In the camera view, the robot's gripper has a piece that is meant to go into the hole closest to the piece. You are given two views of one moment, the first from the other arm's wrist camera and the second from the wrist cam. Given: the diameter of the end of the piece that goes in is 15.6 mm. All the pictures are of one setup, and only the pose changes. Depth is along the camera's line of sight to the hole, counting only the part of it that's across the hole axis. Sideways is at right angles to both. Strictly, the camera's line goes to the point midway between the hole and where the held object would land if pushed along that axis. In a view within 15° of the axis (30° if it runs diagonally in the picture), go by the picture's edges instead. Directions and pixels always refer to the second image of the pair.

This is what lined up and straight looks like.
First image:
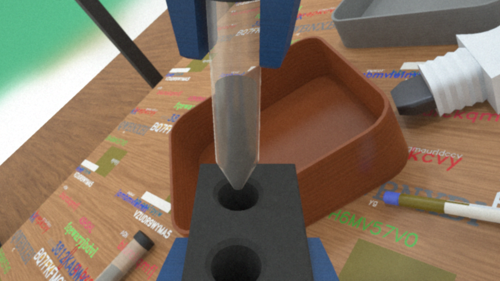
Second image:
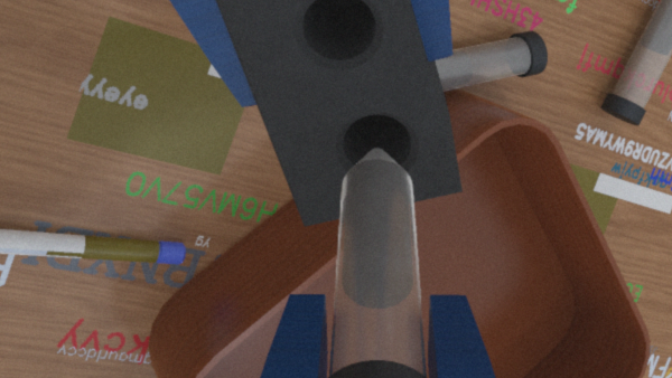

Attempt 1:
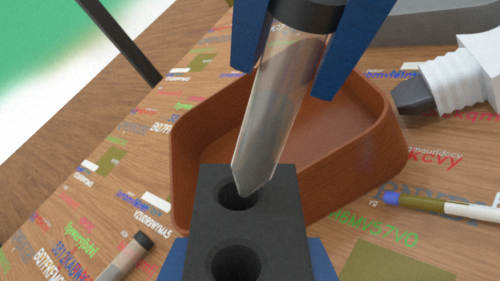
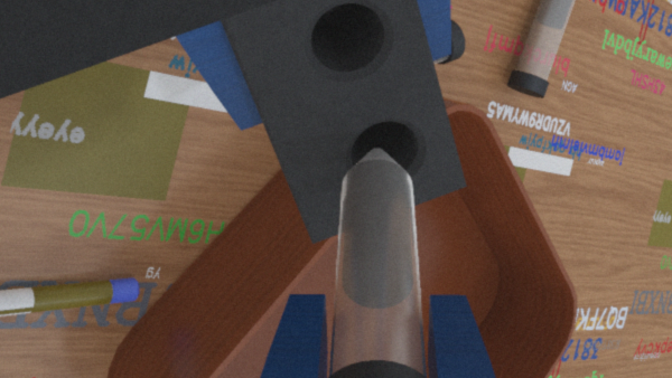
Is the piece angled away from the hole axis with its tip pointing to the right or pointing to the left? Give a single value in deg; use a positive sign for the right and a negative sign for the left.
12
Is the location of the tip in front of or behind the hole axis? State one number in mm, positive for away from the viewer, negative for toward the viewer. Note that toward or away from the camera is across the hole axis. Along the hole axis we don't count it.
-1.6
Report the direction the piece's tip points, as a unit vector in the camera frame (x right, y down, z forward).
[0.03, -0.45, 0.89]
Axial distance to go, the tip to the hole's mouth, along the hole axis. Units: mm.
0.6 mm
